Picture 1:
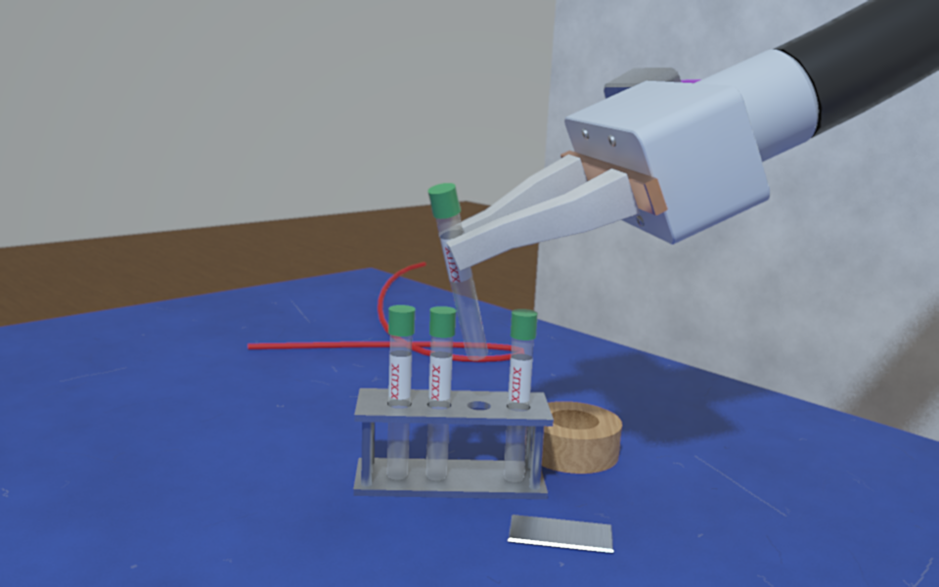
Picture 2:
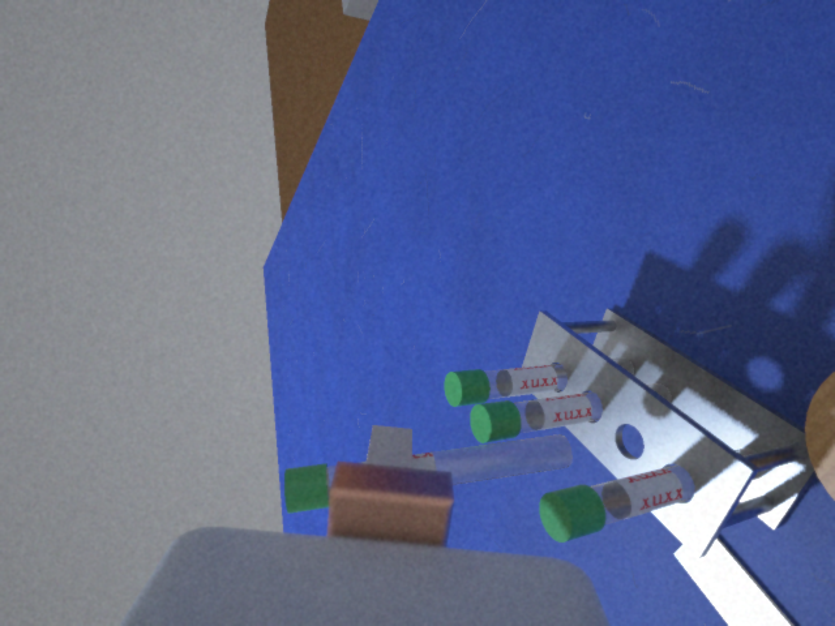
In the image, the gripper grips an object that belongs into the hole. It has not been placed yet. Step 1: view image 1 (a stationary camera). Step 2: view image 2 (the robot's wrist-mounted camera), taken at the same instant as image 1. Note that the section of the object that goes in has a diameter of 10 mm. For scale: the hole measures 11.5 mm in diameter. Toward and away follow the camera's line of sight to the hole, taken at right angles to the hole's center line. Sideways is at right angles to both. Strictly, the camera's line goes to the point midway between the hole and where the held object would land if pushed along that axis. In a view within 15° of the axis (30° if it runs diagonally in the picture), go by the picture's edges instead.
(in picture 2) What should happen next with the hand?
Tilt the object's rear end 3° toward the bottom of the picture and 18° nearer to the camera, pivoting on its tip. Shift the object 1.1 mm toward the bottom of the picture and 1.5 mm nearer to the camera. Then guide it straight in.
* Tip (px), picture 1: (477, 355)
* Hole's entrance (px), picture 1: (479, 405)
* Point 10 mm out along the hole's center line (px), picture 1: (480, 385)
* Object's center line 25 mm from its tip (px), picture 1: (467, 308)
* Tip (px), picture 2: (565, 450)
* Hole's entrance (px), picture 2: (629, 441)
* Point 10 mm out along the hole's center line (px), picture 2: (606, 446)
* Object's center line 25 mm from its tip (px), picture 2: (486, 462)
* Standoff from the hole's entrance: 25.1 mm
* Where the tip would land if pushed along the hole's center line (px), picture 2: (624, 438)
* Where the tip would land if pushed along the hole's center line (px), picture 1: (475, 405)
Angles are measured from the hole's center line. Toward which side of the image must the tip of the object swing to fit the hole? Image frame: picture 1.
Left
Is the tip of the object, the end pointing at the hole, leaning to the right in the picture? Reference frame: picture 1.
Yes
